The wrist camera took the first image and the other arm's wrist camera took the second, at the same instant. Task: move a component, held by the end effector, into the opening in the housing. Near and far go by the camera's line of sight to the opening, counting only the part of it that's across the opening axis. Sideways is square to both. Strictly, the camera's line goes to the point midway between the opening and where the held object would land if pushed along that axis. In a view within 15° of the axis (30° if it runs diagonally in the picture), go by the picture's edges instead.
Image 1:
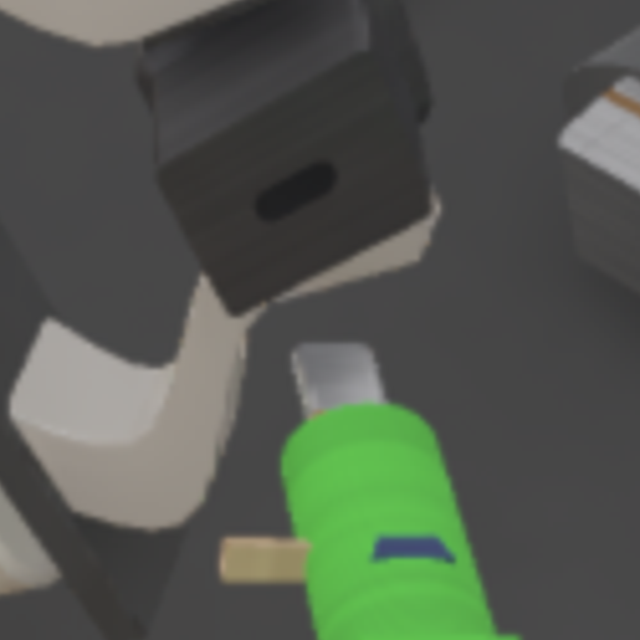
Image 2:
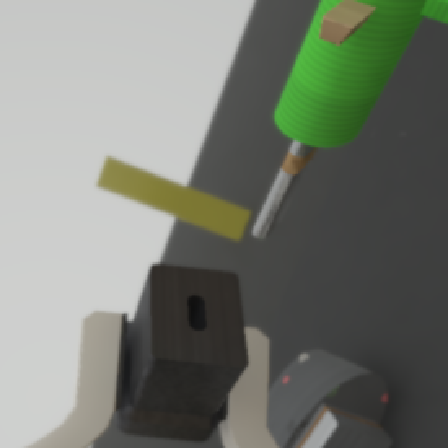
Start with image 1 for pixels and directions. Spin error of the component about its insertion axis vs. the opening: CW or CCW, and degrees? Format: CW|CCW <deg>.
CW 33

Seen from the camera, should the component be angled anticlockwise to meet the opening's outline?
Yes

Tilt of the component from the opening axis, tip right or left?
left

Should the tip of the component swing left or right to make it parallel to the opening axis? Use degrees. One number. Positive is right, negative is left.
4

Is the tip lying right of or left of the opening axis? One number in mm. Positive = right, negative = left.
1.4

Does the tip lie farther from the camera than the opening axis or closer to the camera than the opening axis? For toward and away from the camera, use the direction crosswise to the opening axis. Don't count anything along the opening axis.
farther

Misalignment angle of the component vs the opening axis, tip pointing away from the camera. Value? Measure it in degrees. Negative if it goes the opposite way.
1

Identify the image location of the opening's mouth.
[295, 192]

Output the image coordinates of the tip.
[331, 355]

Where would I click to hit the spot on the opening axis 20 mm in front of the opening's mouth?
[310, 329]

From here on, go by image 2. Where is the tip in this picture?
[266, 226]

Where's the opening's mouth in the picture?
[197, 312]

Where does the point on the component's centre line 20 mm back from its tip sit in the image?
[342, 68]

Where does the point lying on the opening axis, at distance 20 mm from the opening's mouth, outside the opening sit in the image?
[243, 213]

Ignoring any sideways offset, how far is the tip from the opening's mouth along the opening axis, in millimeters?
18.1 mm

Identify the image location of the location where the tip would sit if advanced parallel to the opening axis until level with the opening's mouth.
[220, 314]

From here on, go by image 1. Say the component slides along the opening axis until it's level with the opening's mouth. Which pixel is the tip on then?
[317, 230]
